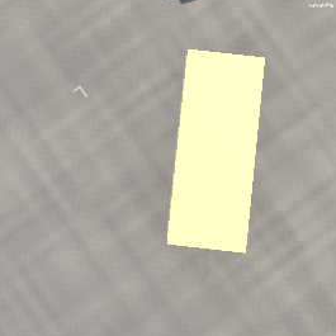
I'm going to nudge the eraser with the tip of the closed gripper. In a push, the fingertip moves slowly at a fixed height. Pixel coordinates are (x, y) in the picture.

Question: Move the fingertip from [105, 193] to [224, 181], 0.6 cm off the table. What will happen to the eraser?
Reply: It slides, and turns counterclockwise by about 40° (seen from above).
